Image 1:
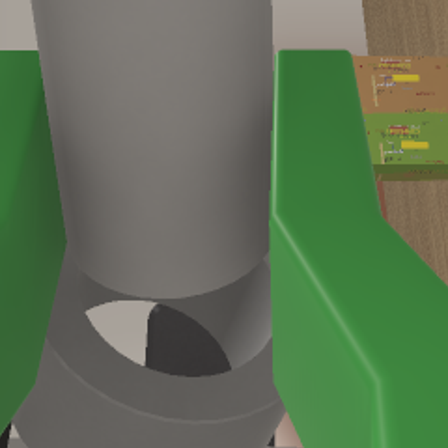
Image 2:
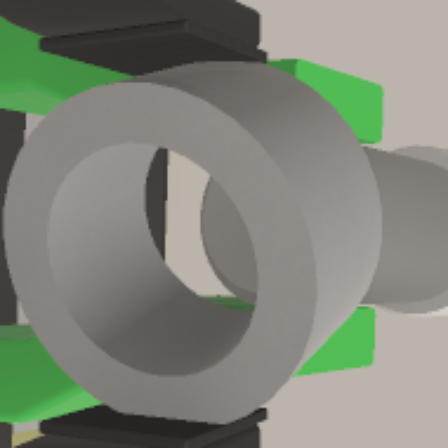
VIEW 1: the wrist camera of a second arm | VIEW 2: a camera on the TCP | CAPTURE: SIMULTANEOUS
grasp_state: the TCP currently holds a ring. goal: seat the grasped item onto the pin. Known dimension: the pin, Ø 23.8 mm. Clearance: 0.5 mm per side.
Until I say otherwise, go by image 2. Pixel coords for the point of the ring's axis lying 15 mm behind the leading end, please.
(171, 248)
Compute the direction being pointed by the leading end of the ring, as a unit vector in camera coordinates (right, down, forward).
[0.48, -0.27, 0.84]
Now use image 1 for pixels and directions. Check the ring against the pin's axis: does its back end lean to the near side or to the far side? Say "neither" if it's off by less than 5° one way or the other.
far side
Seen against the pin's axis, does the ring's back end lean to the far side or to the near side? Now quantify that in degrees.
11° to the far side
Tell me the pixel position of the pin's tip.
(173, 238)
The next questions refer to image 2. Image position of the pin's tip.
(263, 217)
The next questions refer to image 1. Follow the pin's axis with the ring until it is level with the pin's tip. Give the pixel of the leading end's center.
(174, 225)
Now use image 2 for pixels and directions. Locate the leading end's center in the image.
(233, 212)
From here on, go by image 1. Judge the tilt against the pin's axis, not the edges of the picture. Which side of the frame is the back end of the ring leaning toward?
Left
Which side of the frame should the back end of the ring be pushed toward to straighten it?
Right
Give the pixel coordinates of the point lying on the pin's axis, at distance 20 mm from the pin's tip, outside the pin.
(183, 359)
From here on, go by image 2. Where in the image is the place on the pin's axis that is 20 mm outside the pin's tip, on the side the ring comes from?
(165, 207)
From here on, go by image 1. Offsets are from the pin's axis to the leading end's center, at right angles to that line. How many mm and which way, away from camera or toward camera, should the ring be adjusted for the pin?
2.3 mm toward the camera.
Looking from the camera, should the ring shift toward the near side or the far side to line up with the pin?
Near side
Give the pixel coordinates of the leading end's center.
(180, 288)
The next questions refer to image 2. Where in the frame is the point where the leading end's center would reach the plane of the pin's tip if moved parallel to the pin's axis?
(278, 217)
